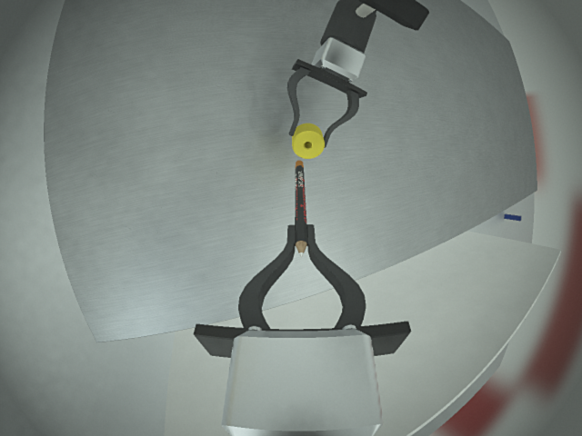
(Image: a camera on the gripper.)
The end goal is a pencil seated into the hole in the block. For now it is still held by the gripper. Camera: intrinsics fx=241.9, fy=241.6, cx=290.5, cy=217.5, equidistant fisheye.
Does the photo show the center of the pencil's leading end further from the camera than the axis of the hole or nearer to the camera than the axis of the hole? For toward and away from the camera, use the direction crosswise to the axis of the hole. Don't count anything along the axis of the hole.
Further
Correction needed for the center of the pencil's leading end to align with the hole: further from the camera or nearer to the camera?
Nearer
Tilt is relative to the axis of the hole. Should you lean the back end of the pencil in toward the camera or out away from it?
away
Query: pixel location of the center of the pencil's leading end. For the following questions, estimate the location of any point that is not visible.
(299, 163)
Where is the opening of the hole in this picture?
(308, 145)
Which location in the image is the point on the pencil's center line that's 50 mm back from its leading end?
(300, 188)
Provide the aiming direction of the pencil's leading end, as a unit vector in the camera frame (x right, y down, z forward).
[0.02, -0.60, 0.80]
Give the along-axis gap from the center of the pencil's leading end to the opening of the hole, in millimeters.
28.1 mm
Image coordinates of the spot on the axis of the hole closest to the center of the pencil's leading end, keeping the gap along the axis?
(309, 159)
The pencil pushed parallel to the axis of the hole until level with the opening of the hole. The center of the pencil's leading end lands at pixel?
(298, 149)
